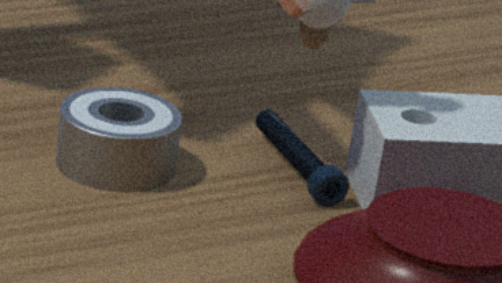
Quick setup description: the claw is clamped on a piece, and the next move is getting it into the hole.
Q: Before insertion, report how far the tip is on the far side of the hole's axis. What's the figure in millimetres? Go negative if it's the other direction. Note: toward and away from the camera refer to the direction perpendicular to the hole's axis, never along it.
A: +10
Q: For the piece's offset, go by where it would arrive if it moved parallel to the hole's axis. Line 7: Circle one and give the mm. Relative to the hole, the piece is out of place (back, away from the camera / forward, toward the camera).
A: Back, away from the camera, 10 mm
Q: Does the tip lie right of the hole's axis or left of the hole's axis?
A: left
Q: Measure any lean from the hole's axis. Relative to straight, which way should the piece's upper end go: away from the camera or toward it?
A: Its upper end should go away from the camera.
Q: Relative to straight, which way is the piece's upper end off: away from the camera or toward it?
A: Its upper end is off toward the camera.
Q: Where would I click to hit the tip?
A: (312, 43)
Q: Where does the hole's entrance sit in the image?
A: (418, 116)
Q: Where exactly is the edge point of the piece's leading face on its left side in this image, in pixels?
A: (302, 41)
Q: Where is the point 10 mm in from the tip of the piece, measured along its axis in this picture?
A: (317, 16)
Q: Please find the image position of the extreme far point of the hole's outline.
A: (419, 109)
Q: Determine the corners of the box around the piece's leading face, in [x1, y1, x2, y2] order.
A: [302, 37, 322, 49]
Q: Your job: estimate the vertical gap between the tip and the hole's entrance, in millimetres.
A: 15 mm
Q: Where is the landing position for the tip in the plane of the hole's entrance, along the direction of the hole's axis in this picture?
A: (305, 87)
